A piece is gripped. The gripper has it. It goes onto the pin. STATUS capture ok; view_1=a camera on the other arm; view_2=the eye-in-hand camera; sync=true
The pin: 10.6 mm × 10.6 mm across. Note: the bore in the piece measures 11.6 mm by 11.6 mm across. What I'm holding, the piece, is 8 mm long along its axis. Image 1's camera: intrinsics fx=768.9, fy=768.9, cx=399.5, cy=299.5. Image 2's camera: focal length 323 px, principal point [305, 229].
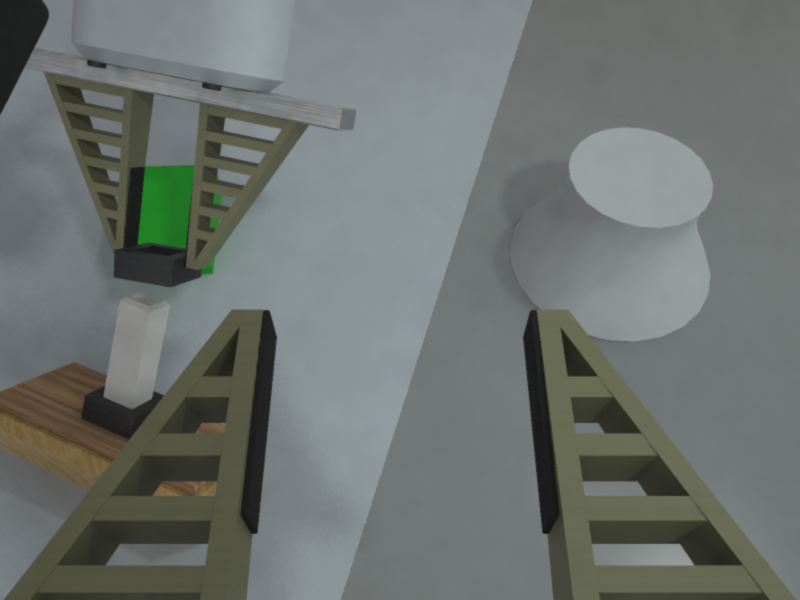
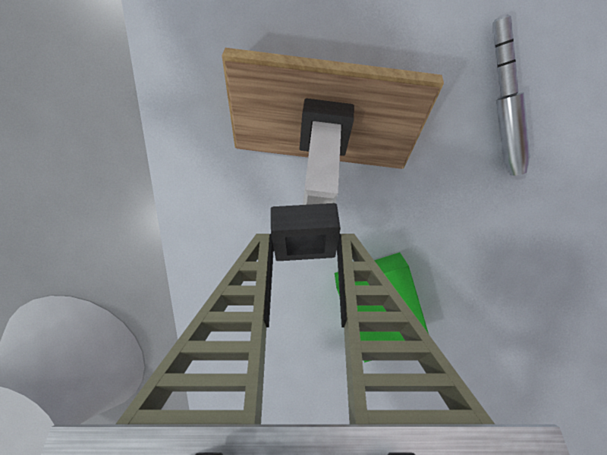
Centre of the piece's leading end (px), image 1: [158, 277]
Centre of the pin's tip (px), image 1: [146, 299]
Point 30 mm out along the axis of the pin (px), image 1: [163, 206]
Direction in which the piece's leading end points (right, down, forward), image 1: [-0.12, 0.97, 0.22]
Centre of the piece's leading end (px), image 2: [303, 222]
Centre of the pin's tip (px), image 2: [319, 204]
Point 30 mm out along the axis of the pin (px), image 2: [311, 290]
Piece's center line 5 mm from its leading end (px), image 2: [305, 236]
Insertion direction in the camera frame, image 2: [0.09, -0.83, 0.55]
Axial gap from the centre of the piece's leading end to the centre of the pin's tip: 9 mm
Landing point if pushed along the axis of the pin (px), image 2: [306, 199]
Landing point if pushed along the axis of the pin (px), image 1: [153, 305]
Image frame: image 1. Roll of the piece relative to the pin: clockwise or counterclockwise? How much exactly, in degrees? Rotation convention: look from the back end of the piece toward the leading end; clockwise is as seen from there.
4° counterclockwise
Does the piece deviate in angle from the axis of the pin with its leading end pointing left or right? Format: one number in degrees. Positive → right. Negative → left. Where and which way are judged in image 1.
7
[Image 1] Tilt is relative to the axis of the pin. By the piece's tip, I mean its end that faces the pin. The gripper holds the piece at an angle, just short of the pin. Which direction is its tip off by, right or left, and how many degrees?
Right, 7 degrees
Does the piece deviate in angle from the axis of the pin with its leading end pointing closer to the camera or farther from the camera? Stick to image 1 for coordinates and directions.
Closer
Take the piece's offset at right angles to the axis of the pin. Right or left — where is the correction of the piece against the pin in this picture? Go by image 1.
Left
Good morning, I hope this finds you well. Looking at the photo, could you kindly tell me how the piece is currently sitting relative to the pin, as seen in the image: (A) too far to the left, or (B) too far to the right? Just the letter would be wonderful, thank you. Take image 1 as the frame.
B
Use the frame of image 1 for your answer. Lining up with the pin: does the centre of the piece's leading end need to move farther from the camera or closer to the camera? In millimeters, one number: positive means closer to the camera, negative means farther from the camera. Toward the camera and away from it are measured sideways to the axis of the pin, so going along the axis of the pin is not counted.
-4
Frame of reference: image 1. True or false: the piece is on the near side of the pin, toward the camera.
True
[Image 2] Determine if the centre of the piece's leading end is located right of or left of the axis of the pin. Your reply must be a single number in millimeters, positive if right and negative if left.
-4
